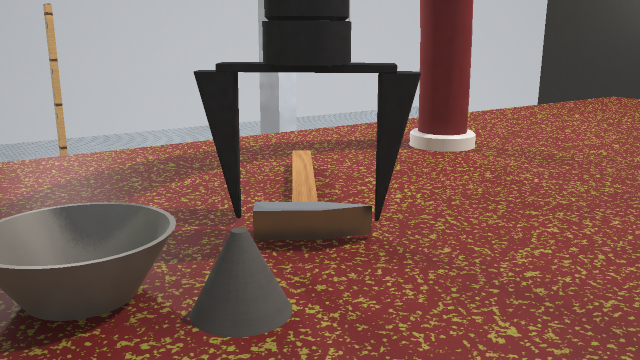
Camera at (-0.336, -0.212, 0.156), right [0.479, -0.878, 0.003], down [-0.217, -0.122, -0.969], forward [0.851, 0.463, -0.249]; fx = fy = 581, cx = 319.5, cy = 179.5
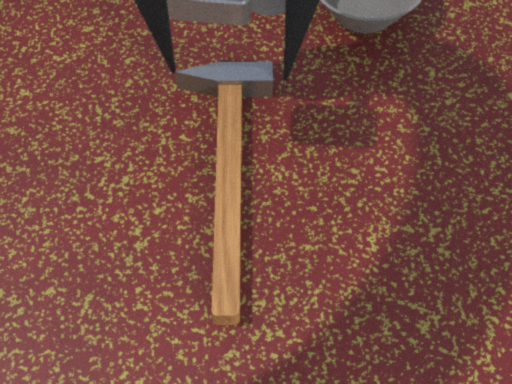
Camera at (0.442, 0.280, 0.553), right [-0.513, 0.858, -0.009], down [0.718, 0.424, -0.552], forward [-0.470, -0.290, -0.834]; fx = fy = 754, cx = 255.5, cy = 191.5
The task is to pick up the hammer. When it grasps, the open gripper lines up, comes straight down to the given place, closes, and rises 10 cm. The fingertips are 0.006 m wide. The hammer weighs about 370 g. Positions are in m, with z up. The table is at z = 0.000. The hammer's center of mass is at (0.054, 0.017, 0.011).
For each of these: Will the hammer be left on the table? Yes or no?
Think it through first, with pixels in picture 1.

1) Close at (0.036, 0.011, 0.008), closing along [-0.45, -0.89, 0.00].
Open fingertips: (265, 208) and (336, 244)
Their height above the table: 0.008 m
Way in: clear.
The fingers overlap it by 0.015 m from their tips.
Width at the pads: 0.030 m
Once gripped, the pads press on it about 30° from head-on.
Weight: about 370 g
Center of mass: (301, 213), 0.017 m horizontally from the middle of where it's gripped
The pads can hold that.
Answer: No
